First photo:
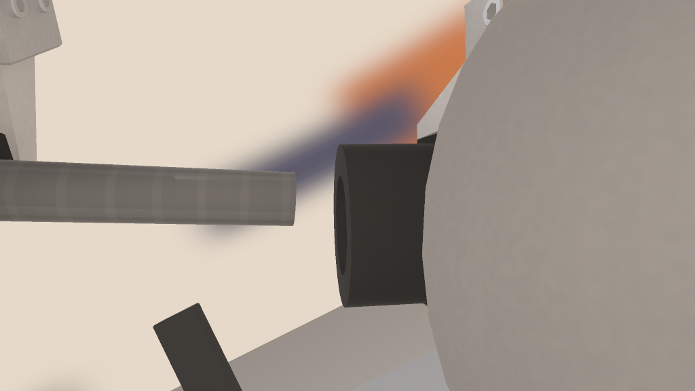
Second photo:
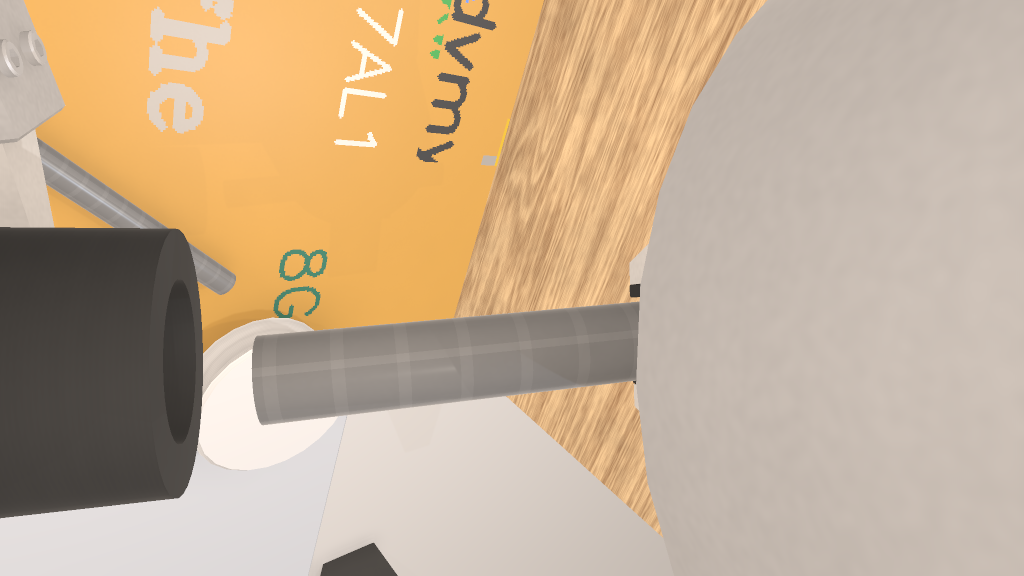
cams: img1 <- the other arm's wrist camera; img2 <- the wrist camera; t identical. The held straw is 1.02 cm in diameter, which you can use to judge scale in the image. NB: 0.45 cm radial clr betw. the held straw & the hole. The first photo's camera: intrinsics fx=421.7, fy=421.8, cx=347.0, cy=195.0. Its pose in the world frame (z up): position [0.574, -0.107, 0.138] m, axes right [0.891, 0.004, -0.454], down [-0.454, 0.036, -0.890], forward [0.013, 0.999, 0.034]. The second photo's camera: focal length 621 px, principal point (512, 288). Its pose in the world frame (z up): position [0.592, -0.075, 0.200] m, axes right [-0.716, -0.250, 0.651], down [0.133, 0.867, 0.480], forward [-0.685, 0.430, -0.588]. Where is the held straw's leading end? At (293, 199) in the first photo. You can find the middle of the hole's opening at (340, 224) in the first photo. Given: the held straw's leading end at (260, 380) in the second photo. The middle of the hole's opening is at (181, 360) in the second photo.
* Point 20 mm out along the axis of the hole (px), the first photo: (234, 228)
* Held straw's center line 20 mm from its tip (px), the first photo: (181, 195)
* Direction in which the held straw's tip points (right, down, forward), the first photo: [0.98, 0.03, 0.21]
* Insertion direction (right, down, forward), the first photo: [0.99, -0.02, 0.12]
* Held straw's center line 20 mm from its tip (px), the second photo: (435, 361)
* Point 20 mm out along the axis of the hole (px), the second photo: (357, 351)
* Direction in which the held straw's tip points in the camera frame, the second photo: [-0.97, 0.08, -0.22]
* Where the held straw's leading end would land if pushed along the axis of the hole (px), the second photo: (173, 385)
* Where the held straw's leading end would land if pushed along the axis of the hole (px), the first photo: (340, 198)

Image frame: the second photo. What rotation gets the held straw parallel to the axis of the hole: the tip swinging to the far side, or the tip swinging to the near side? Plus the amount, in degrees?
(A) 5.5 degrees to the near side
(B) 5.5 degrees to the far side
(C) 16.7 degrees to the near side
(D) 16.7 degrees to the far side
A

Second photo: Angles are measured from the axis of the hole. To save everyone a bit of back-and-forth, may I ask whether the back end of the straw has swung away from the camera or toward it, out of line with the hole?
Toward

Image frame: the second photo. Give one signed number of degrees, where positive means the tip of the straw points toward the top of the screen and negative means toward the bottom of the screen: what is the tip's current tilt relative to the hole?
-2.6

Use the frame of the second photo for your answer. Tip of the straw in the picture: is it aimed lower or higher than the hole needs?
lower

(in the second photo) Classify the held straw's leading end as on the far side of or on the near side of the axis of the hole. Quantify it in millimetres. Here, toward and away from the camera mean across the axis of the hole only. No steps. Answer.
4 mm to the near side

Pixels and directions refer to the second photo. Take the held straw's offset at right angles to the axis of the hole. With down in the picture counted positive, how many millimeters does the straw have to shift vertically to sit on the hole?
-3 mm

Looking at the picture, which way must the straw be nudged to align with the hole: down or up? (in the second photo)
Up
